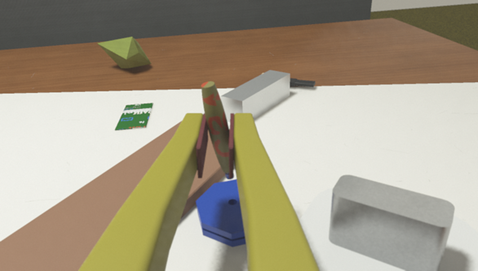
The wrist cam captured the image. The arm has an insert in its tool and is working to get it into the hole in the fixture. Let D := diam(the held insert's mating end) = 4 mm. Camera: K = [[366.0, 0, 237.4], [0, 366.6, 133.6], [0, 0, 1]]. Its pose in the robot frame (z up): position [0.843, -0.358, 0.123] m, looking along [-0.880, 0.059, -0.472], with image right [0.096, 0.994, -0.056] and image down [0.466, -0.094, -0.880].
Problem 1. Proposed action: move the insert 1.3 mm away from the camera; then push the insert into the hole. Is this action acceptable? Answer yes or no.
No. Tilt the insert's tail end 7 degrees right and 4 degrees away from the camera, pivoting on its leading end. Then make that move, and push it straight in.
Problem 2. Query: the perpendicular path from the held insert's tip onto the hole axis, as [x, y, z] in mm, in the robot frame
[-1.2, 0.2, 0.0]
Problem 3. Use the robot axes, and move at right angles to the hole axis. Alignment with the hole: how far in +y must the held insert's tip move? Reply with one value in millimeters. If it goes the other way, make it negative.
0.2
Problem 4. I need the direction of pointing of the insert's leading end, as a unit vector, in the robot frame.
[-0.07, 0.13, -0.99]
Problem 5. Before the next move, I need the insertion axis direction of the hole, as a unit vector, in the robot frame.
[0.00, 0.00, -1.00]
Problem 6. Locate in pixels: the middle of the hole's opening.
[232, 201]
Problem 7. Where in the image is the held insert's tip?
[230, 177]
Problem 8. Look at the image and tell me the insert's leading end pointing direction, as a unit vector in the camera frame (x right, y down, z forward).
[0.18, 0.83, 0.53]
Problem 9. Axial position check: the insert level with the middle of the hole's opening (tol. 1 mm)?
no
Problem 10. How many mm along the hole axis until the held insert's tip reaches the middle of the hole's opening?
15.6 mm
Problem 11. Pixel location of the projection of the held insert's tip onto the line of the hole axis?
[230, 175]
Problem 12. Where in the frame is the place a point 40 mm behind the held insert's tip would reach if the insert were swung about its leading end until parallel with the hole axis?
[224, 97]
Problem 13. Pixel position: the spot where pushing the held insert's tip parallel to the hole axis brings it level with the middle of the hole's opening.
[232, 203]
